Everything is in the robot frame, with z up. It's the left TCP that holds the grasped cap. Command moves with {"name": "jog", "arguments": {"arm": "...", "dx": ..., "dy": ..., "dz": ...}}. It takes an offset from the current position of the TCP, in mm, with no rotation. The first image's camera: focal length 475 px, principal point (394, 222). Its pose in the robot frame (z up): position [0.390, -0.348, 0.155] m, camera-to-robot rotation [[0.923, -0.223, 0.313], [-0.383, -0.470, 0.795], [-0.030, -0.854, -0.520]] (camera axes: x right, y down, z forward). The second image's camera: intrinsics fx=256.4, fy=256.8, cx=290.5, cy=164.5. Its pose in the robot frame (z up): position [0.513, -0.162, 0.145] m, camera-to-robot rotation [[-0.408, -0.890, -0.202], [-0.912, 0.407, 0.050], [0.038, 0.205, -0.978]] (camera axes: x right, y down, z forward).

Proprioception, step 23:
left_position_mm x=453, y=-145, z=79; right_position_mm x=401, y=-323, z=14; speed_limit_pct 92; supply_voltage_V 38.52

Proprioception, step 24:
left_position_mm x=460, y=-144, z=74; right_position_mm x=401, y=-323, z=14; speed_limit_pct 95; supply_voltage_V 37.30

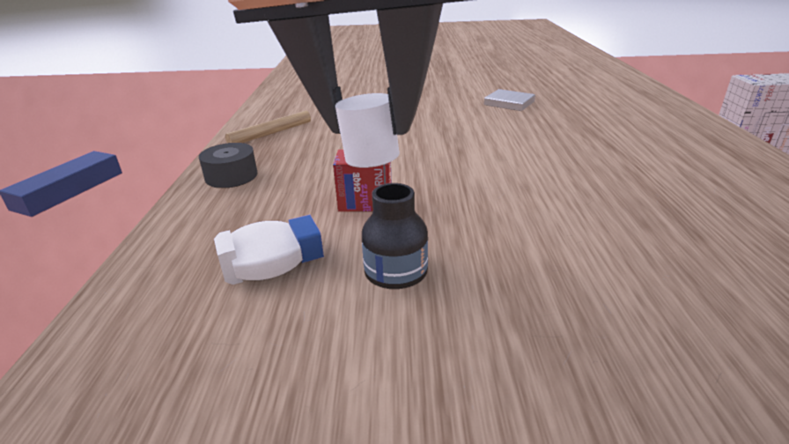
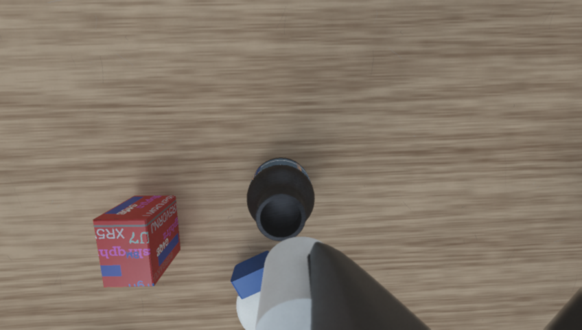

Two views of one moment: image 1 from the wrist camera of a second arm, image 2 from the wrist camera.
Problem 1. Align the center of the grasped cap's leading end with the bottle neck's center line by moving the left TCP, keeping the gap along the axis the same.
{"name": "jog", "arguments": {"arm": "left", "dx": 11, "dy": 3, "dz": 0}}

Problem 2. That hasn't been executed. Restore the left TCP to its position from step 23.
{"name": "jog", "arguments": {"arm": "left", "dx": -7, "dy": -1, "dz": 5}}
